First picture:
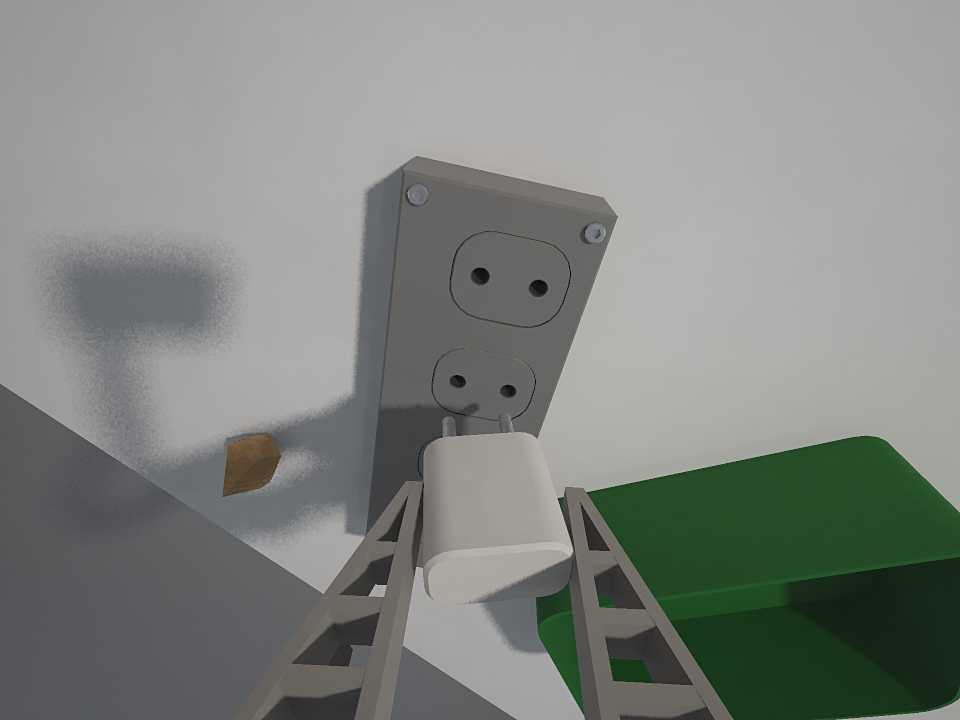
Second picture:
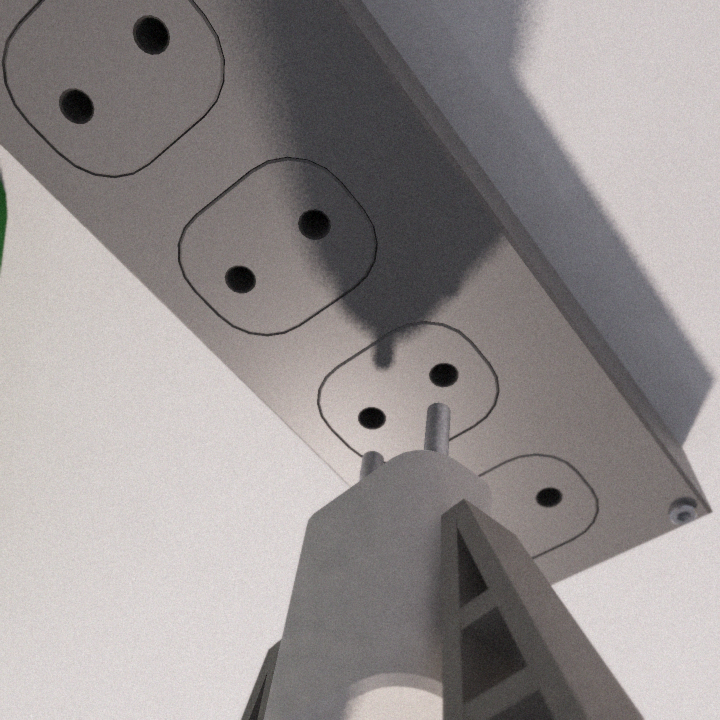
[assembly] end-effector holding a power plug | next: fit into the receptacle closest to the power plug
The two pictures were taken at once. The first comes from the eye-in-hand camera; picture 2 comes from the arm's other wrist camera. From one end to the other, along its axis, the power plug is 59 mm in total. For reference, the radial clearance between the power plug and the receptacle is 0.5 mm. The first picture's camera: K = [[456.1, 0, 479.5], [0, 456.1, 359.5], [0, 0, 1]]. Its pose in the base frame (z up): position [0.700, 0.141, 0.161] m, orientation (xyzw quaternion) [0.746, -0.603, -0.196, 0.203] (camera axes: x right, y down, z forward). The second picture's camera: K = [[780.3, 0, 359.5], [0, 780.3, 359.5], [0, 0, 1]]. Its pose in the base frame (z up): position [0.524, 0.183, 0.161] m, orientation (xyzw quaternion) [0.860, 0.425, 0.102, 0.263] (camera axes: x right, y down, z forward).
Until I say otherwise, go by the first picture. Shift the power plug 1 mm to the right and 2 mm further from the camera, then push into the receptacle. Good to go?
Not yet. That move goes the wrong way. Tilt the power plug's rear end 8 deg to the left, pivoting on its leading end. Turn it 11 deg clockwise, as seen from its rear end. Move the power plug 1 mm to the right and 2 mm nearer to the camera. Then guide it straight in.
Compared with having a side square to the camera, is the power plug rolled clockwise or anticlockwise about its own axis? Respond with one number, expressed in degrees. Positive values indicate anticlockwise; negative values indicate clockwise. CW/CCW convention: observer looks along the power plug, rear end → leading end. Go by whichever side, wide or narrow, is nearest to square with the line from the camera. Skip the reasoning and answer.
-7
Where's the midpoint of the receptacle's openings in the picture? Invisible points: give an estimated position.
[482, 386]
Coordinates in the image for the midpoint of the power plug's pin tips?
[476, 418]
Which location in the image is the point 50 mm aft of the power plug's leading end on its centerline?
[495, 544]
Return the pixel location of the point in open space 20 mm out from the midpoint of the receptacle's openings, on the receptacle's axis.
[480, 422]
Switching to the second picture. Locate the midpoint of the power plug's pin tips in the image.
[405, 433]
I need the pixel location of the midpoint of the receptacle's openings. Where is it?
[407, 397]
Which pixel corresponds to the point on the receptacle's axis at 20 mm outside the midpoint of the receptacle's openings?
[407, 457]
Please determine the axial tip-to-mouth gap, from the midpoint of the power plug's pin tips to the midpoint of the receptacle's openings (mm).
16 mm
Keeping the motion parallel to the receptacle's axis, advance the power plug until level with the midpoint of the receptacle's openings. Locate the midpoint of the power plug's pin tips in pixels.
[405, 387]
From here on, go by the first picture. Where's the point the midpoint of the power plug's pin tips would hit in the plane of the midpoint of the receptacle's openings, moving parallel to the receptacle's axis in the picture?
[478, 391]
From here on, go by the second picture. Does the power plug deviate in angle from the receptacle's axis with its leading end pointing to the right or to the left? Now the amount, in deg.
Right, 5 deg
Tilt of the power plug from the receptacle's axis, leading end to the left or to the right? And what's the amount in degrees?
Right, 5 deg
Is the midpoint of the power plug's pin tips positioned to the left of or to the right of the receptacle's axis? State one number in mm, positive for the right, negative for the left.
0
